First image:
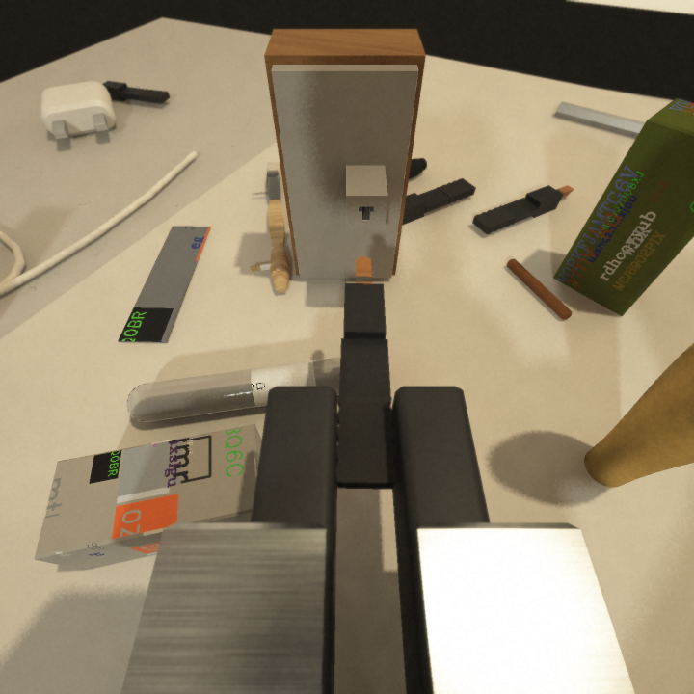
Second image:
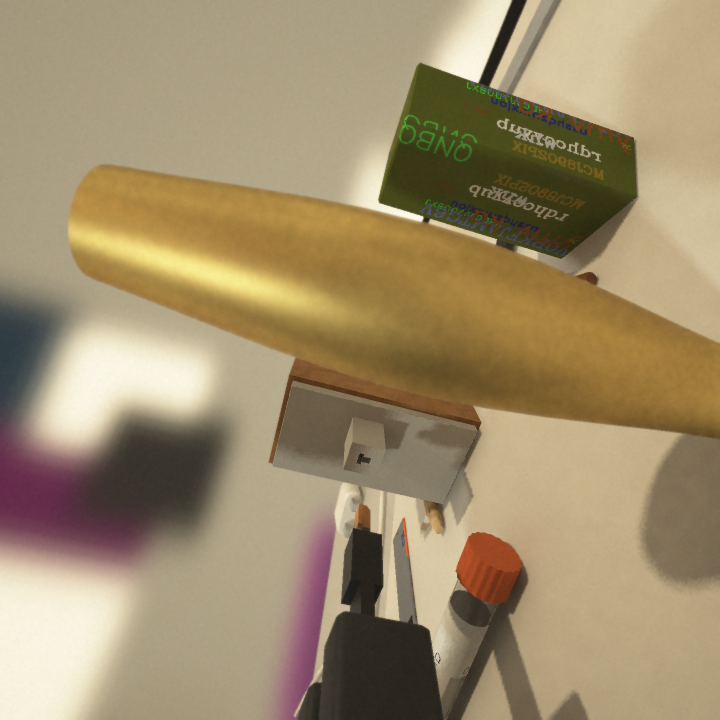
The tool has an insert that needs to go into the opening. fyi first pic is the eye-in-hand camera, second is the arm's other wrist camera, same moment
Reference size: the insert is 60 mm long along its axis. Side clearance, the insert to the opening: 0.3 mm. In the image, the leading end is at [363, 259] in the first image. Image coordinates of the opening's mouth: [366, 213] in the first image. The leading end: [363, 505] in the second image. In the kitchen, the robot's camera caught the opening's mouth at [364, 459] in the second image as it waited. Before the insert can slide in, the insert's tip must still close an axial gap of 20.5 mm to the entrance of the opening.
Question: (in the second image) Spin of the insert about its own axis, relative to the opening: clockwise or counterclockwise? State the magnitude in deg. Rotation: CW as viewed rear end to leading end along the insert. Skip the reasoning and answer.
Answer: 0 degrees
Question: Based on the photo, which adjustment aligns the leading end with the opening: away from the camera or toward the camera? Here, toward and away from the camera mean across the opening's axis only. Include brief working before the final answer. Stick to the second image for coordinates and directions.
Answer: The second image: leading end at [363, 505], opening at [364, 459]
The first image: leading end at [363, 259], opening at [366, 213]
Let g be the gap along the axis, d the offset away from the second image's camera, and s the offset to the right in the second image
s ≈ -0.5 mm
In the second image it looks 13.6 mm out along the axis: 0.61 g + 0.79 d = 13.6
In the first image it looks -1.4 mm across the axis (right is positive): -0.98 d + 0.21 s = -1.4
Solving: g = 20.6 mm, d = 1.3 mm
=> Toward
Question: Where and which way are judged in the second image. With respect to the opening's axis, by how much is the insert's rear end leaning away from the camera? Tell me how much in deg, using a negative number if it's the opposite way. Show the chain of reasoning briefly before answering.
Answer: Leading end at [363, 505]
30 mm back along its center line: [361, 601]
If it were straight, that would be at [364, 599]
The difference has a component of 1.0 px away from the camera
At about 2.85 px/mm, that's 1.0 / 2.85 = 0.4 mm
Its rear end leans asin(0.4 / 30) = 1° that way, so its leading end points toward the camera
=> +1
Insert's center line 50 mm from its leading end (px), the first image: [365, 432]
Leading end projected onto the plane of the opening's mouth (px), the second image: [363, 463]
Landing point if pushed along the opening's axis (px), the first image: [361, 213]
